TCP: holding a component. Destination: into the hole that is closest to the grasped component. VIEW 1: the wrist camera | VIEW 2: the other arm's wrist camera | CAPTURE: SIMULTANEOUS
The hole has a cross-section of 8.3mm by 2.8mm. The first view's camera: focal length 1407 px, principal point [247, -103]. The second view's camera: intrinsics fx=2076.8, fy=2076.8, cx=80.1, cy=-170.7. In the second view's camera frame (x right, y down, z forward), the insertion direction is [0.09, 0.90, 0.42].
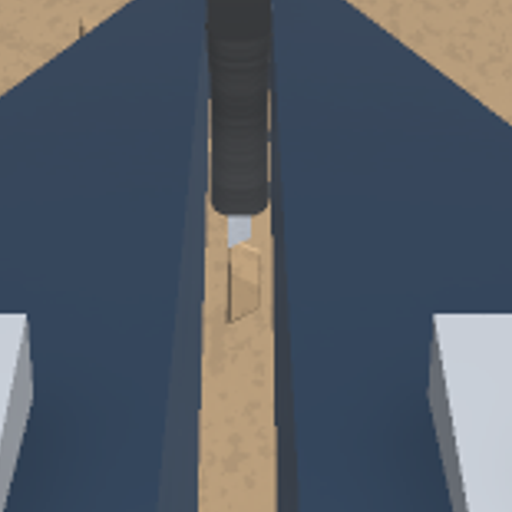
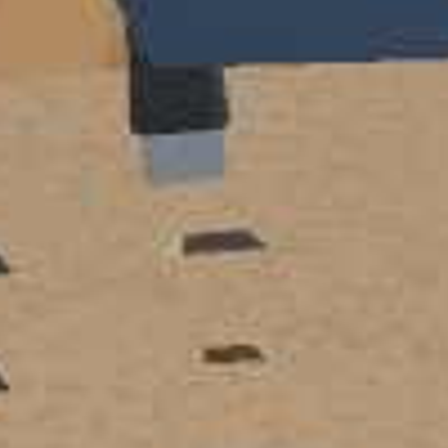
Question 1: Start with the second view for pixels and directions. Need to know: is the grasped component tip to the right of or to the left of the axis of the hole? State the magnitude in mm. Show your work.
Tip at [185, 176], hole at [215, 241]
Gap along the axis ≈ 6.8 mm
Pushed straight in, it lands at [190, 243]
Its miss has a component of 25.0 px to the left
Scale that way ≈ 11.72 px/mm
Offset = 25.0 / 11.72 = 2.1 mm
Final answer: left, 2.1 mm
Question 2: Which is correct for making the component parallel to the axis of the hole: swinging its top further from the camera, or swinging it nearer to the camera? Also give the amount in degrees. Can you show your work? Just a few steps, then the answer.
If it were straight, the component would be seen about 55° from end-on
It's seen about 57° from end-on
Its top leans 57 - 55 = 2° further from the camera, so its tip points nearer to the camera
Final answer: nearer, 2°
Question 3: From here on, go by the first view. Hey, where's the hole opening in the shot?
[243, 279]
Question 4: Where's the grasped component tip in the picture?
[240, 214]
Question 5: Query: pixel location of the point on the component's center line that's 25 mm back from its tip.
[239, 16]
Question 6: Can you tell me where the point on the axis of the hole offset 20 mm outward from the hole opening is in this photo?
[233, 140]
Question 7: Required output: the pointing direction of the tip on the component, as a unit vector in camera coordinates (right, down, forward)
[0.00, 0.73, 0.68]
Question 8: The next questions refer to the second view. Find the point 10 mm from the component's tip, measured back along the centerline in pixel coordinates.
[175, 73]
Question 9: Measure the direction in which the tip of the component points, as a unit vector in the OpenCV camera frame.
[0.10, 0.92, 0.39]
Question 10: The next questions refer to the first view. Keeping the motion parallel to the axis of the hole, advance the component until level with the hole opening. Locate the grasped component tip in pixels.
[243, 258]
